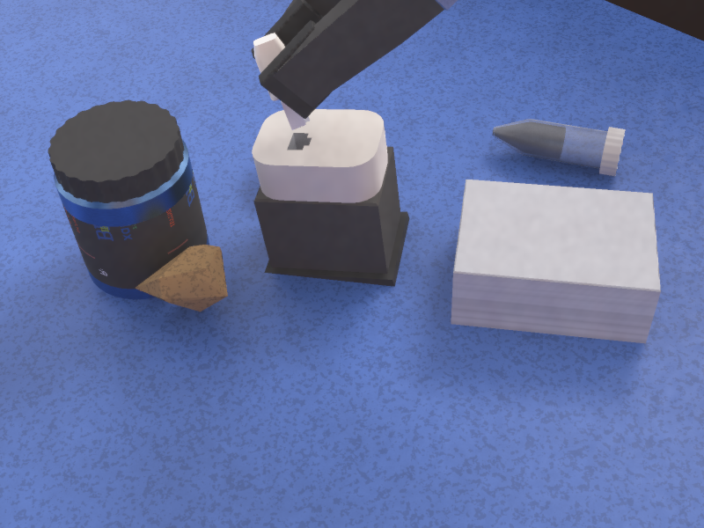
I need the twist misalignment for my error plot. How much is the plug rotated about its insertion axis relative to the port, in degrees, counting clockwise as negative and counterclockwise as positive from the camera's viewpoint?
24°
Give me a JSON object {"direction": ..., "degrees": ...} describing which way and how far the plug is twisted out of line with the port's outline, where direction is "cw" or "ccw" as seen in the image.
{"direction": "ccw", "degrees": 24}
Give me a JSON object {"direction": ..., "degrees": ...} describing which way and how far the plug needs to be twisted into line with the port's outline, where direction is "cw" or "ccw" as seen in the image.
{"direction": "cw", "degrees": 24}
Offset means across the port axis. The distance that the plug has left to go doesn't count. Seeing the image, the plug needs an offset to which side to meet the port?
The left
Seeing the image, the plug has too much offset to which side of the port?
The right
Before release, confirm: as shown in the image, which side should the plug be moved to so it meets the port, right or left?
Left
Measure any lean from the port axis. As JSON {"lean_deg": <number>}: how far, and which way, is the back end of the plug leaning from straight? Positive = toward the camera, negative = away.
{"lean_deg": -17}
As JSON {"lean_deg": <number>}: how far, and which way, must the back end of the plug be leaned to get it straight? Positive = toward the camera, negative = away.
{"lean_deg": 17}
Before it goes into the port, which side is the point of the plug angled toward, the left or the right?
It's angled toward the right.
